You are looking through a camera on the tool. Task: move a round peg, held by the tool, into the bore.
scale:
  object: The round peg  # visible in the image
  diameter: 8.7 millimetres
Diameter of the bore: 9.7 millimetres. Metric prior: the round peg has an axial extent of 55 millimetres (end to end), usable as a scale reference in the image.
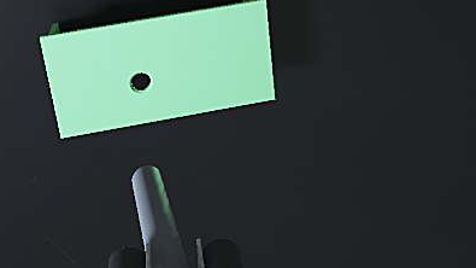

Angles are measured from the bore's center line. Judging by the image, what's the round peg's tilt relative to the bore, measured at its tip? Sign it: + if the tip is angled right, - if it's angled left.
-5°
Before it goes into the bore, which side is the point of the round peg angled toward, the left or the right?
It's angled toward the left.
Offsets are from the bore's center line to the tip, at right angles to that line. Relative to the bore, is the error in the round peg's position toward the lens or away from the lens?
Toward the lens
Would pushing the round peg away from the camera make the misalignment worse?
No
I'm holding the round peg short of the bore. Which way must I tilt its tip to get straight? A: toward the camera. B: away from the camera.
A
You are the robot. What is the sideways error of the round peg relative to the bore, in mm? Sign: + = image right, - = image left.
-2 mm
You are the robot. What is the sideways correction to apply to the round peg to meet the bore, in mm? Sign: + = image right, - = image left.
+2 mm
